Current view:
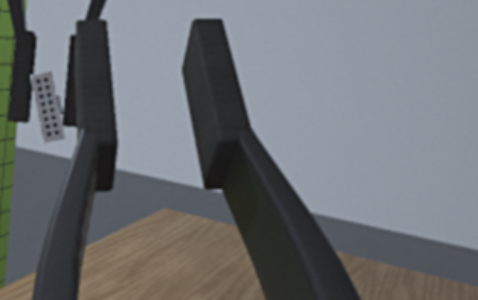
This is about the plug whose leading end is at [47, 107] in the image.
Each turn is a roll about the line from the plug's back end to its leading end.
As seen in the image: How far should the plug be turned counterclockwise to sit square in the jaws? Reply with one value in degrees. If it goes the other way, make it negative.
-17
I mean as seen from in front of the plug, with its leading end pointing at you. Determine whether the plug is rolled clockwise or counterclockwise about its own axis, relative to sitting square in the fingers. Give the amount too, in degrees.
counterclockwise, 17°
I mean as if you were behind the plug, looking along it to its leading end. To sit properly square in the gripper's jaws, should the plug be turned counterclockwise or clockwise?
counterclockwise
